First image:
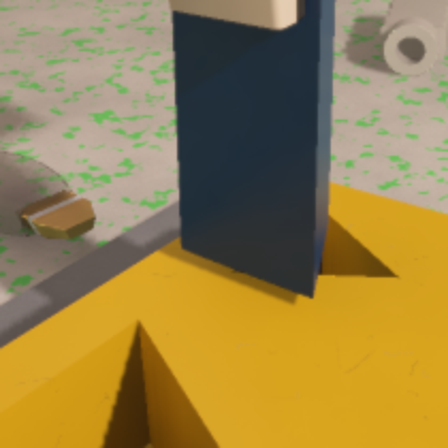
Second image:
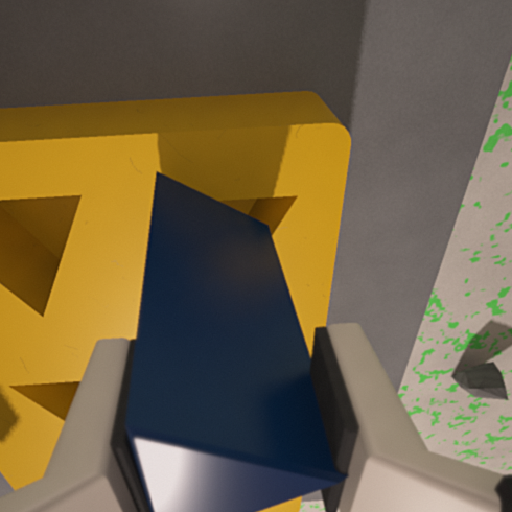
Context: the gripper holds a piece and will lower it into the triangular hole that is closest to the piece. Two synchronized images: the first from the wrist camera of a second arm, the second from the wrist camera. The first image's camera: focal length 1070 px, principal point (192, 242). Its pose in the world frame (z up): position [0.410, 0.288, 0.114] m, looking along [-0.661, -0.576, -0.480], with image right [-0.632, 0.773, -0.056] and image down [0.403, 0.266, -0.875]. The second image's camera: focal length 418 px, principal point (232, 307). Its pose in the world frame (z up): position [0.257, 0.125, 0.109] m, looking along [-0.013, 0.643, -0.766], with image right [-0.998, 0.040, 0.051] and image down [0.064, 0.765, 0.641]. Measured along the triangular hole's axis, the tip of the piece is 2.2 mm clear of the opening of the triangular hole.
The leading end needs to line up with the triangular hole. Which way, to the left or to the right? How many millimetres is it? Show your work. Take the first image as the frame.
Leading end at (273, 258), triangular hole at (317, 251)
Gap along the axis ≈ 2.2 mm
Pushed straight in, it lands at (274, 268)
Its miss has a component of 43.2 px to the left
Scale that way ≈ 5.03 px/mm
Offset = 43.2 / 5.03 = 8.6 mm
So: right, 8.6 mm
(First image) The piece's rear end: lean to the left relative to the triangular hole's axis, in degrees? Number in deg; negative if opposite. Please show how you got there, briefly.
Leading end at (273, 258)
30 mm back along its center line: (274, 113)
If it were straight, that would be at (270, 115)
The difference has a component of 4.1 px to the right
At about 5.47 px/mm, that's 4.1 / 5.47 = 0.7 mm
Its rear end leans asin(0.7 / 30) = 1° that way, so its leading end points to the left
So: -1
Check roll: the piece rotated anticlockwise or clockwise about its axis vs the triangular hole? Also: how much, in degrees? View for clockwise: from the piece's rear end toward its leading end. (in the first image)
clockwise, 32°
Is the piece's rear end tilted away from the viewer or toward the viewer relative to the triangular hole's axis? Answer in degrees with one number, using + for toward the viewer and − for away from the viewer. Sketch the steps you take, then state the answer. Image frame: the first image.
Leading end at (273, 258)
30 mm back along its center line: (274, 113)
If it were straight, that would be at (270, 115)
The difference has a component of 2.0 px away from the viewer
At about 2.07 px/mm, that's 2.0 / 2.07 = 1.0 mm
Its rear end leans asin(1.0 / 30) = 2° that way, so its leading end points toward the viewer
So: -2
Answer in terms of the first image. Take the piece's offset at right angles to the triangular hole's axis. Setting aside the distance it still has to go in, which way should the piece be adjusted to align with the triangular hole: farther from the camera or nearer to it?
Farther
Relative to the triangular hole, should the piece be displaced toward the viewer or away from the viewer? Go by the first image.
Away from the viewer
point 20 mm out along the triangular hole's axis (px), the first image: (317, 160)
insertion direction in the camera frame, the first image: [0.06, 0.88, 0.48]
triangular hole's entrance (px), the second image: (237, 231)
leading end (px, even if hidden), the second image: (198, 226)
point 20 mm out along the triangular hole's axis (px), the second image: (242, 272)
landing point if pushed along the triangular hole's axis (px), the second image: (199, 222)
